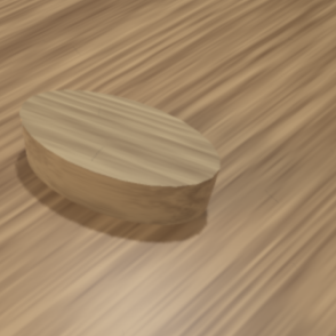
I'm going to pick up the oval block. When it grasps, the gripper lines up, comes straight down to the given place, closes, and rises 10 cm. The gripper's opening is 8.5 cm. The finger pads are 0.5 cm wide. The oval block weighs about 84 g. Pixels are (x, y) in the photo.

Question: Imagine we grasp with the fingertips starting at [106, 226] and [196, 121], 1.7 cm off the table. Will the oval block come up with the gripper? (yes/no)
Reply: yes
